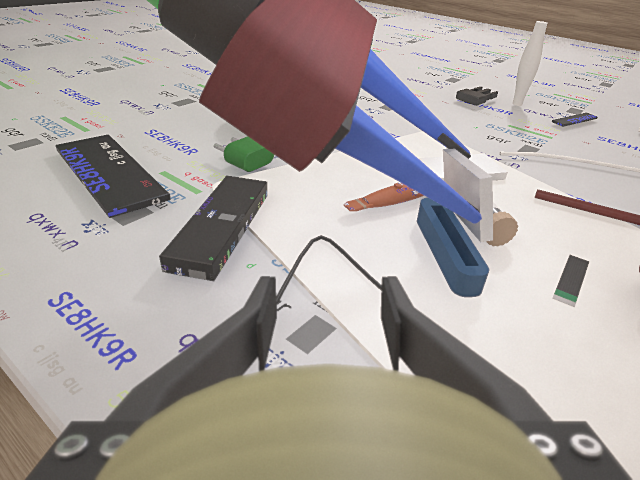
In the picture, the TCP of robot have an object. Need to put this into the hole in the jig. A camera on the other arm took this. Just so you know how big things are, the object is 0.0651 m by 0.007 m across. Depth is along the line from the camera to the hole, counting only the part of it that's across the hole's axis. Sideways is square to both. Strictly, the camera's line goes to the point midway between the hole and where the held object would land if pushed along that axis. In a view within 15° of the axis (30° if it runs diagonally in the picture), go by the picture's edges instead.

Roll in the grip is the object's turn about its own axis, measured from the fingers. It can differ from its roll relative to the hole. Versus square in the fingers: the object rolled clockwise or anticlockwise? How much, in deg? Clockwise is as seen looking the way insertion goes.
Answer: anticlockwise, 15°
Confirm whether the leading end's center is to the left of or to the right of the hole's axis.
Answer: right
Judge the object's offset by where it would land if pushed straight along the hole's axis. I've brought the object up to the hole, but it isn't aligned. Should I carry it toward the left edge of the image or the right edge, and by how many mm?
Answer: The left edge, 5.9 mm
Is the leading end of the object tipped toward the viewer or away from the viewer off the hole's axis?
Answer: toward
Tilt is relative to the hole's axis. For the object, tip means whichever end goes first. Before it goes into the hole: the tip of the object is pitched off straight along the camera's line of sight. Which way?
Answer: Toward the lens
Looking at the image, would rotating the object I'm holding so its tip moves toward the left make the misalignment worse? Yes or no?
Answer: No
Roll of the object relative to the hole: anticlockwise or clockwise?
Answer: clockwise
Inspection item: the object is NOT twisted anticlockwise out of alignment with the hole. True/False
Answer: True
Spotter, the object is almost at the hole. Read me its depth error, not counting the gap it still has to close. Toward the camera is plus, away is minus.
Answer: -3.9 mm
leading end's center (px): [466, 219]
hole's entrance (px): [452, 232]
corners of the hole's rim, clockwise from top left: [430, 205], [442, 205], [479, 265], [465, 266]
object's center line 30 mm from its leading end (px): [465, 173]
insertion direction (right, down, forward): [-0.06, 0.82, 0.58]
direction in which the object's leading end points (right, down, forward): [0.15, 0.89, 0.42]
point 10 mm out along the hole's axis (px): [456, 219]
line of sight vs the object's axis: 66°
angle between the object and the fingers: 45°
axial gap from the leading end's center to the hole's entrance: 9.5 mm
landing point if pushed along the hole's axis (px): [463, 232]
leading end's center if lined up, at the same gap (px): [456, 220]
